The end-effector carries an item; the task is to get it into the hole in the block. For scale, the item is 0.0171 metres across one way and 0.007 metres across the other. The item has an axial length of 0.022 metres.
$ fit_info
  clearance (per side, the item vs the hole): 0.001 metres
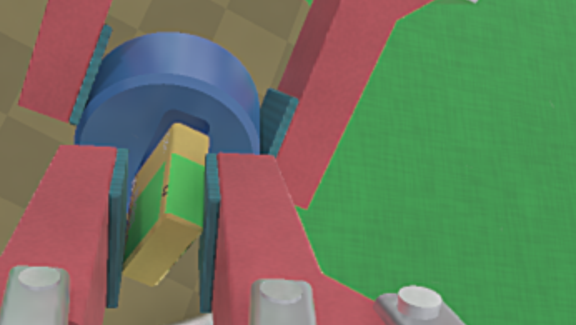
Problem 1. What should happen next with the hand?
Swing the item's tail end 5° towards the camera, pivoting on its leading end. Turn it 7° counterclockwise, as seen from its tail end. Move the item 5.0 mm away from the camera. Then push it straight in.

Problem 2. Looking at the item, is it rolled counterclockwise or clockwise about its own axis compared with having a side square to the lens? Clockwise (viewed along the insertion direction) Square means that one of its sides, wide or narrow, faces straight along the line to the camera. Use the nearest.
Clockwise

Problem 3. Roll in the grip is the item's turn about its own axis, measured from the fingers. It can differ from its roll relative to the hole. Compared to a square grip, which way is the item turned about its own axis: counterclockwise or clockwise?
Clockwise

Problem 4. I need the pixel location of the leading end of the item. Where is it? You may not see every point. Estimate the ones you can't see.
(170, 159)

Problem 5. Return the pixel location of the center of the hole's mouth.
(171, 152)

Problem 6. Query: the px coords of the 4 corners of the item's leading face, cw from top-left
(176, 122), (207, 136), (163, 192), (135, 180)

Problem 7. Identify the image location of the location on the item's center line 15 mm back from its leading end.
(163, 220)

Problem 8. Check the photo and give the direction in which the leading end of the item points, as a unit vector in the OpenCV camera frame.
[0.09, -0.69, 0.71]

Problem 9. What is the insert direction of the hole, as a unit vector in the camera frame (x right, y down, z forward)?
[0.08, -0.63, 0.77]

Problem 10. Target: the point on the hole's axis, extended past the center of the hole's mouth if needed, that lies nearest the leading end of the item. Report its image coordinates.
(168, 180)

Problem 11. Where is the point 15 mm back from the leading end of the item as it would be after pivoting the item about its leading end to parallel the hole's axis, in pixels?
(163, 215)

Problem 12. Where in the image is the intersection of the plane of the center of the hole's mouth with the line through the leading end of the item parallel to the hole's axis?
(173, 131)
